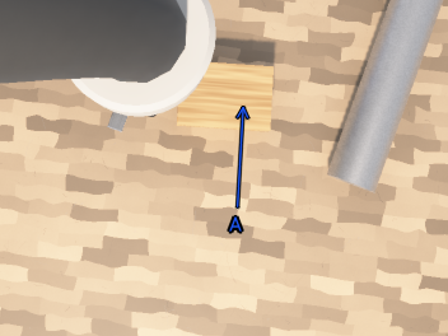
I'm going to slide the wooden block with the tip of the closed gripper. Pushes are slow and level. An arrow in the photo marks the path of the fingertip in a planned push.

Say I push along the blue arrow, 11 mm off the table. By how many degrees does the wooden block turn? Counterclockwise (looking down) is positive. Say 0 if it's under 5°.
30
